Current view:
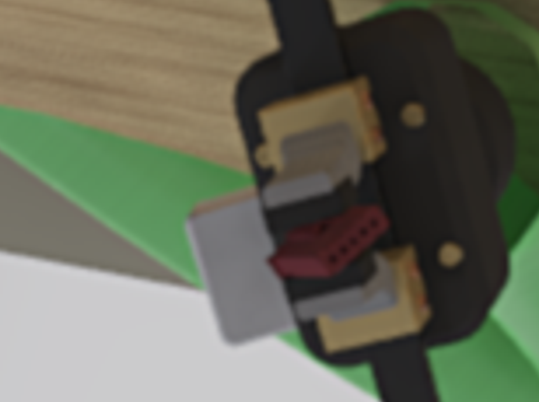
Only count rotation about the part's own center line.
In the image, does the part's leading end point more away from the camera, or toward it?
Toward

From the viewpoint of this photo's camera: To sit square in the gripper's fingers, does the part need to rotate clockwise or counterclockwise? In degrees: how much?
Clockwise, 20°
